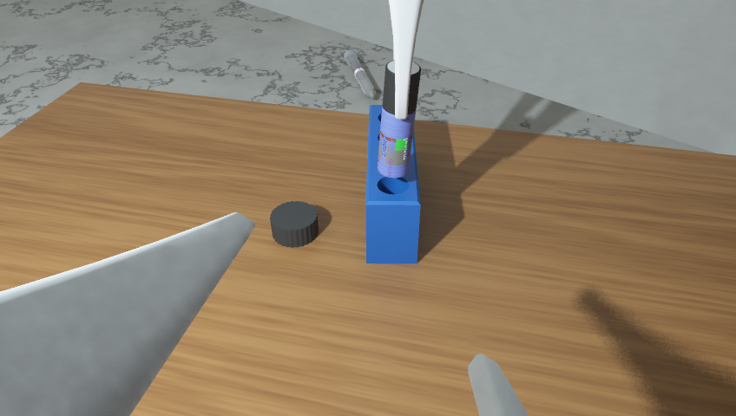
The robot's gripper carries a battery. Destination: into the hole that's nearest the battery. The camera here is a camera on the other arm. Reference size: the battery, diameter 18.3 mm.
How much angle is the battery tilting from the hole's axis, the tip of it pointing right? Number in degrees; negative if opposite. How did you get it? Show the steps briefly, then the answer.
Tip at (392, 168)
30 mm back along its center line: (397, 125)
If it were straight, that would be at (393, 123)
The difference has a component of 3.5 px right
At about 1.82 px/mm, that's 3.5 / 1.82 = 1.9 mm
Its upper end leans asin(1.9 / 30) = 4° that way, so its tip points left
Answer: -4
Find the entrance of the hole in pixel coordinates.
(393, 184)
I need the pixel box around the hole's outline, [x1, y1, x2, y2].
[377, 175, 408, 194]
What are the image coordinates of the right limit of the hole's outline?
(409, 185)
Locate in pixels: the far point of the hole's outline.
(393, 175)
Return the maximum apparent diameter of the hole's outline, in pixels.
32
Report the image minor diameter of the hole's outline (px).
18
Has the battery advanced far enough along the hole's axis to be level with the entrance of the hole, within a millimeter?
No
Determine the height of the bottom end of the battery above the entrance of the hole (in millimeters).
11.5
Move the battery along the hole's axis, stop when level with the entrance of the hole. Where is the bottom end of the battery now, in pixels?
(392, 184)
